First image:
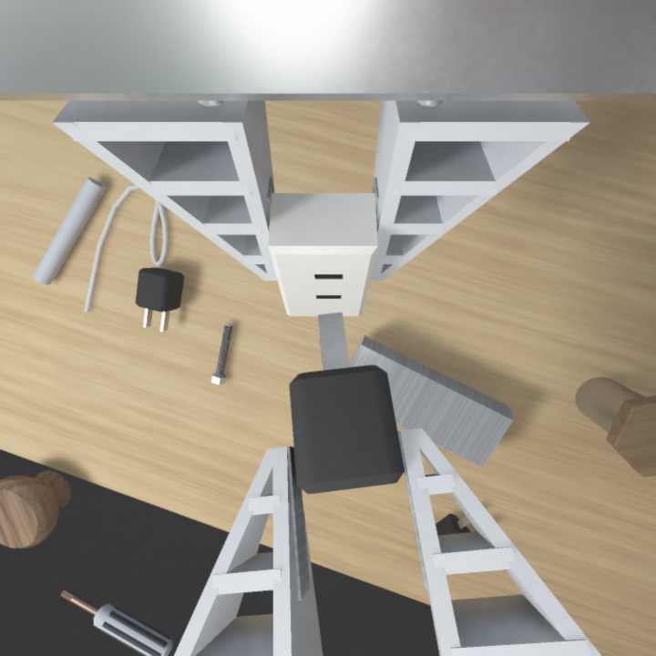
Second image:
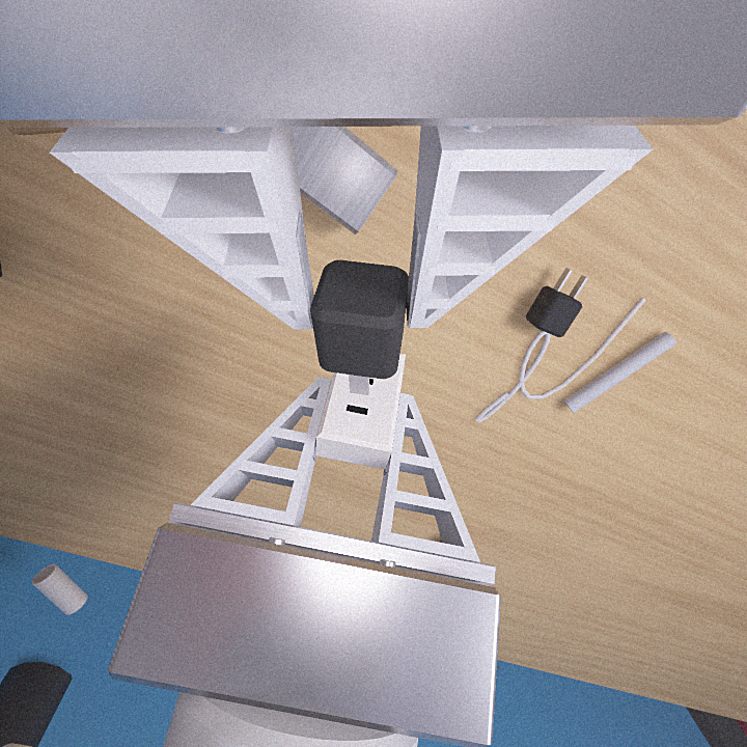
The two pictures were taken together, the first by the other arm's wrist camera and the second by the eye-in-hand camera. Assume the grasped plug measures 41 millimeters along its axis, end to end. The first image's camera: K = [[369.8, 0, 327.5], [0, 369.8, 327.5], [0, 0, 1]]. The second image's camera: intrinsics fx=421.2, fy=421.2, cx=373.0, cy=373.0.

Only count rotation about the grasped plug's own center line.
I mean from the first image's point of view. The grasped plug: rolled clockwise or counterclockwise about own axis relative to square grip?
clockwise
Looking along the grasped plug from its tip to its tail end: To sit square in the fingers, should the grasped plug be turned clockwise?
yes
